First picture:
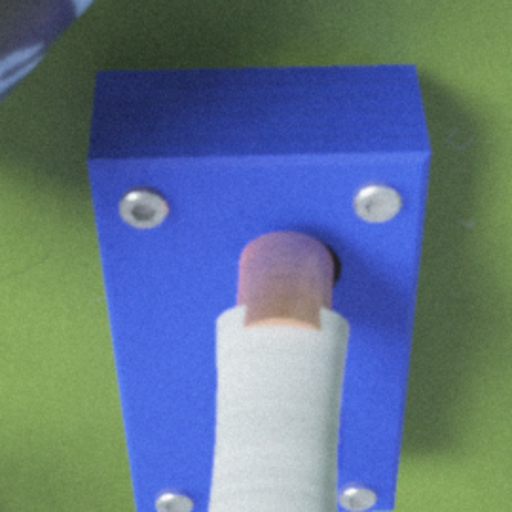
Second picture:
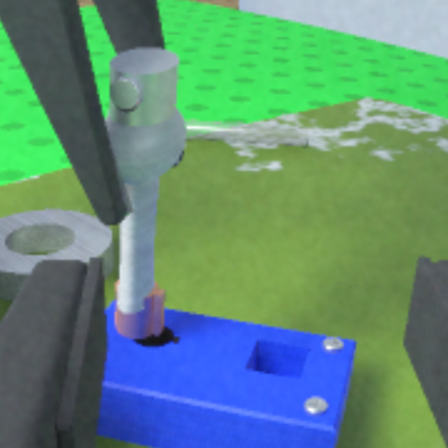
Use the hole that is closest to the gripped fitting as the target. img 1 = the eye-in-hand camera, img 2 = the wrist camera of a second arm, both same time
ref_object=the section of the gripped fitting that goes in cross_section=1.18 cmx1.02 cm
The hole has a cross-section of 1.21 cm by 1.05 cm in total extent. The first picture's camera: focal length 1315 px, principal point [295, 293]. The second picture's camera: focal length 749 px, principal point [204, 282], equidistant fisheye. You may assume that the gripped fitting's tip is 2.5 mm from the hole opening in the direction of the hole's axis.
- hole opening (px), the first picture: [295, 270]
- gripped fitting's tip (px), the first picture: [286, 260]
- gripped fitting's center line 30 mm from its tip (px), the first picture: [273, 497]
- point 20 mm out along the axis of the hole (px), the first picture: [304, 407]
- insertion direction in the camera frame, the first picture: [-0.04, -0.72, 0.70]
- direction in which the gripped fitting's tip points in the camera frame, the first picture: [0.04, -0.77, 0.64]
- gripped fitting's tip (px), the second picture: [135, 326]
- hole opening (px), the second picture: [153, 335]
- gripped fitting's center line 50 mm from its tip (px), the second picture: [141, 139]
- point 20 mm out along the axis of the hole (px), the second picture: [151, 264]
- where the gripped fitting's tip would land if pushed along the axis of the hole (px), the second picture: [136, 335]
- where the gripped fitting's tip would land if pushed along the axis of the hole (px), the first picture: [285, 244]
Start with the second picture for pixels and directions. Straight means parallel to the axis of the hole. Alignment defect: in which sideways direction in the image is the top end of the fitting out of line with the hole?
Right
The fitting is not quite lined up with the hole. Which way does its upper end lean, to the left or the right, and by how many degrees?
To the right, 2.6°
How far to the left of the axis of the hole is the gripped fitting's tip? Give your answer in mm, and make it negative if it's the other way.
+4.2
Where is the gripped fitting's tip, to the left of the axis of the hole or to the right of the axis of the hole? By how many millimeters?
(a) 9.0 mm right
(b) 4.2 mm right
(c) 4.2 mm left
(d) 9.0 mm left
c
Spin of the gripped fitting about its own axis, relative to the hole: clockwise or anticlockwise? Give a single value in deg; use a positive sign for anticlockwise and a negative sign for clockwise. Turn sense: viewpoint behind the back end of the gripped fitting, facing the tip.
0.0
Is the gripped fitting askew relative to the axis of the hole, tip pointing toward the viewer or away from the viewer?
away
